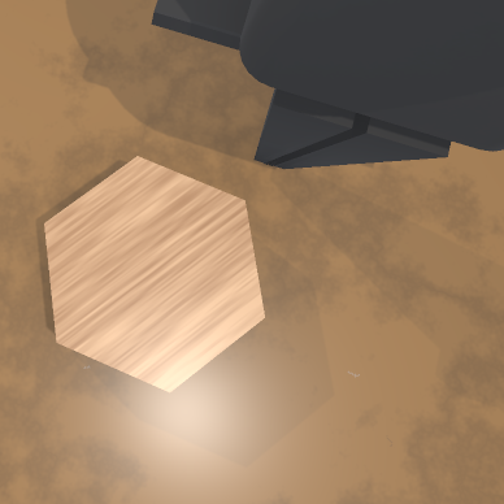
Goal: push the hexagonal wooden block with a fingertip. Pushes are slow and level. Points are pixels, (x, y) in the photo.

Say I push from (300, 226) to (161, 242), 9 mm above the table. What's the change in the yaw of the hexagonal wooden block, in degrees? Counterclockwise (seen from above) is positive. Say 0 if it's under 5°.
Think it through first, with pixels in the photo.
In the photo, it goes mostly left.
The center of mass is at (149, 273).
The push's line passes above the center of mass.
Pushing left, above the center of mass, turns it counterclockwise.
Answer: 18
